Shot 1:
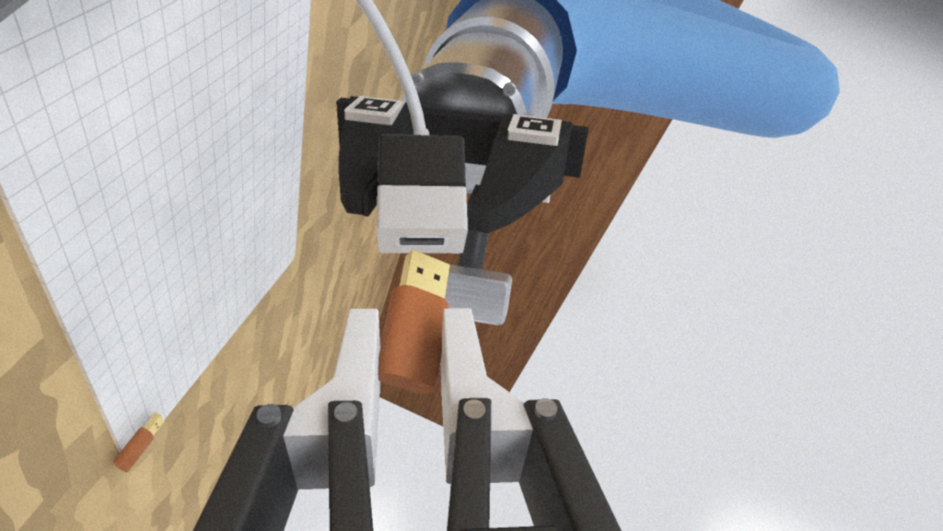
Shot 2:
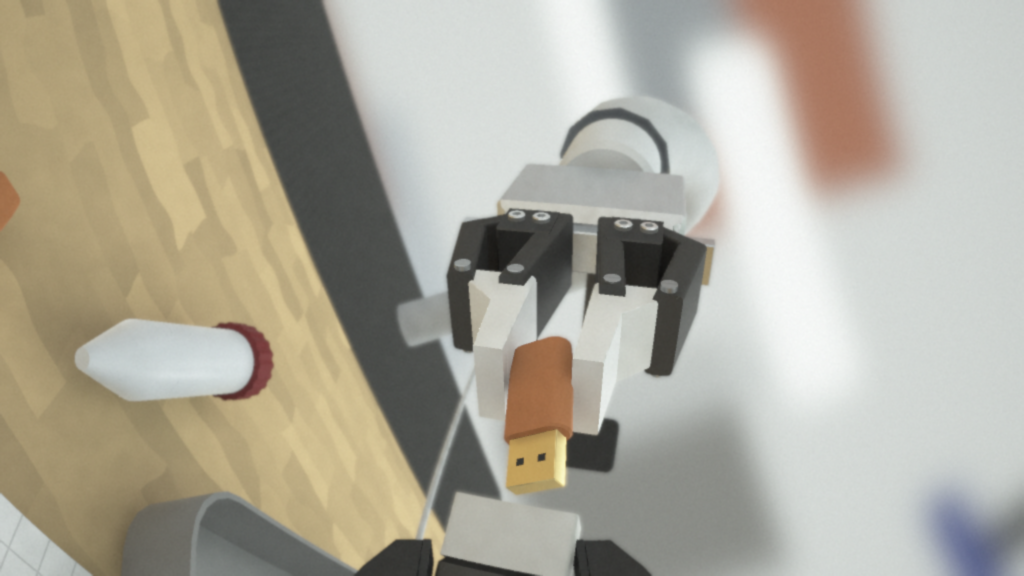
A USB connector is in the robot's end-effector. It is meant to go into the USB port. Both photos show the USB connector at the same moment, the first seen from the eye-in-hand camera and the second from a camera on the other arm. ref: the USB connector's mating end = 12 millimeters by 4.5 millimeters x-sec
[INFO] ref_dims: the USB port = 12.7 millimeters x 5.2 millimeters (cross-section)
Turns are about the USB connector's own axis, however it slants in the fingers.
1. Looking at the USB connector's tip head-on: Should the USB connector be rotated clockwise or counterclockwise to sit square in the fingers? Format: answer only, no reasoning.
Clockwise
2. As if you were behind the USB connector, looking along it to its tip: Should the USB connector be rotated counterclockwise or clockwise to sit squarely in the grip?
Counterclockwise
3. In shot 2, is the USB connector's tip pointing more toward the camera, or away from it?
Toward
